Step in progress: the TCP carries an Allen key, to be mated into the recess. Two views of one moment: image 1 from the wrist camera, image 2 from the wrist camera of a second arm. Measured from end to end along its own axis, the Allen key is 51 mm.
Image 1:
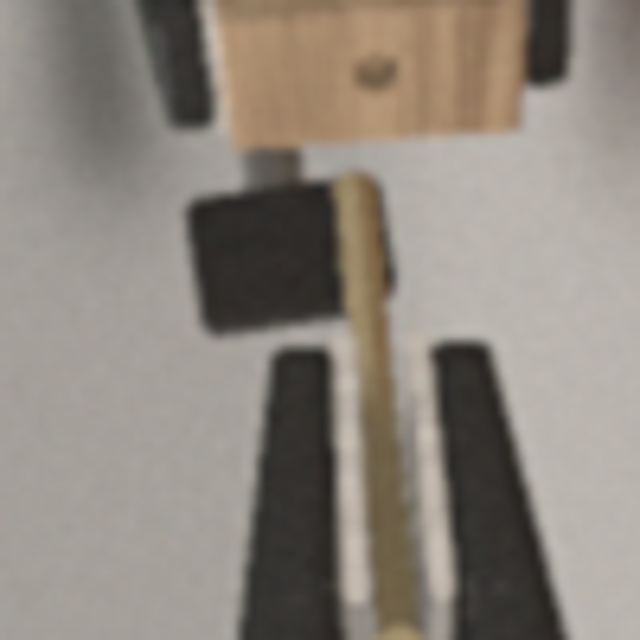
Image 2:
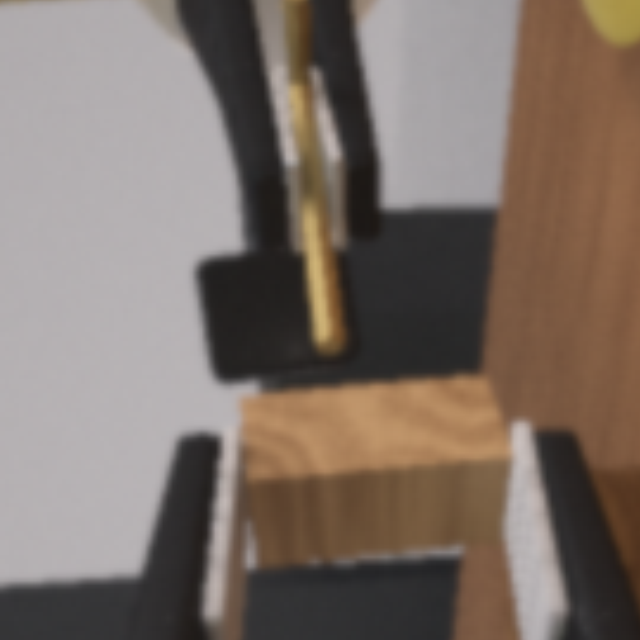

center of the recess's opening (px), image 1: (375, 73)
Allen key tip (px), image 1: (355, 180)
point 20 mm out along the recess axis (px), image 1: (386, 176)
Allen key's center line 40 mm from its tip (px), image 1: (390, 555)
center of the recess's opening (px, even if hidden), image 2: (364, 432)
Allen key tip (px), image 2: (330, 346)
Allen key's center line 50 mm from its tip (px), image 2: (299, 81)
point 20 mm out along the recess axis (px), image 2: (345, 342)
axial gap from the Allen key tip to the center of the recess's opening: 13.2 mm
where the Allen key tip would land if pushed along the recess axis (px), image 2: (342, 407)
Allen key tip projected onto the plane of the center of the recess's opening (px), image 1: (350, 114)

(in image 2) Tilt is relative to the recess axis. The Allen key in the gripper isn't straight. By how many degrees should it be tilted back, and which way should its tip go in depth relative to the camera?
20°, tip toward the camera

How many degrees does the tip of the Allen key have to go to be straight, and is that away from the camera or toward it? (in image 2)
20°, toward the camera

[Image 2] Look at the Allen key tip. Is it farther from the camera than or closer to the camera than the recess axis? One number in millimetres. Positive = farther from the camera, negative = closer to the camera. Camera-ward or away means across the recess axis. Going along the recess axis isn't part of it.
-4.8

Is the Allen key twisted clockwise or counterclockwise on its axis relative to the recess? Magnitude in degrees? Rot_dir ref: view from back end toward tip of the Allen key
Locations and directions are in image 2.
Hard to tell from this view: somewhere between 9° clockwise and 30° counterclockwise. A closer look or another angle would help.

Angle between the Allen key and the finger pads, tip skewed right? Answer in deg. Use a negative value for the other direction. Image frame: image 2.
-2

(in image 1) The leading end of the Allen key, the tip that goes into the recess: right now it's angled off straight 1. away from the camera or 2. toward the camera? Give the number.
2

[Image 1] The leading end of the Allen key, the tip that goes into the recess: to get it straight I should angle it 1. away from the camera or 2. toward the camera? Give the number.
1
